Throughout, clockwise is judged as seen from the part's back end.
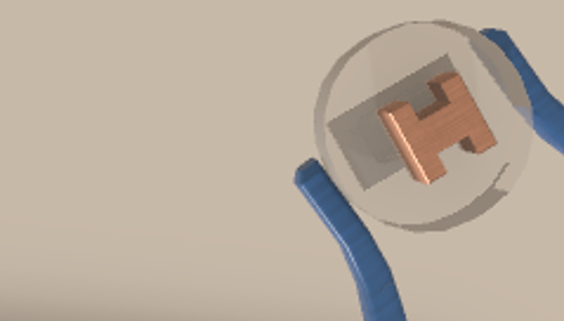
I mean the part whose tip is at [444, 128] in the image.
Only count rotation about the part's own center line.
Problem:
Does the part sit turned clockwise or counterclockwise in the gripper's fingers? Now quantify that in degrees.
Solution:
7° counterclockwise
